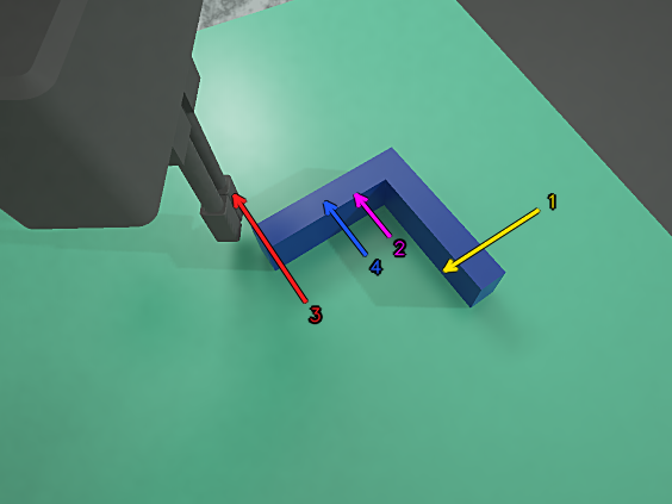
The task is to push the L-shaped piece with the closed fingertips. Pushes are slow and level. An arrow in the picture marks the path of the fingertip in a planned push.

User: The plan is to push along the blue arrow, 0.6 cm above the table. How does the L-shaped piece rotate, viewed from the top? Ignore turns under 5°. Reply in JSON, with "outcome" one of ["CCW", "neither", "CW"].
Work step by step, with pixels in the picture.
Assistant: The push goes from (365, 254) to (325, 203).
In the picture, it goes mostly up.
The center of mass is at (382, 220). Projected to the push's height, it's at (381, 227).
The push's line passes left of the center of mass.
Pushing up, left of the center of mass, turns it clockwise.
Answer: {"outcome": "CW"}
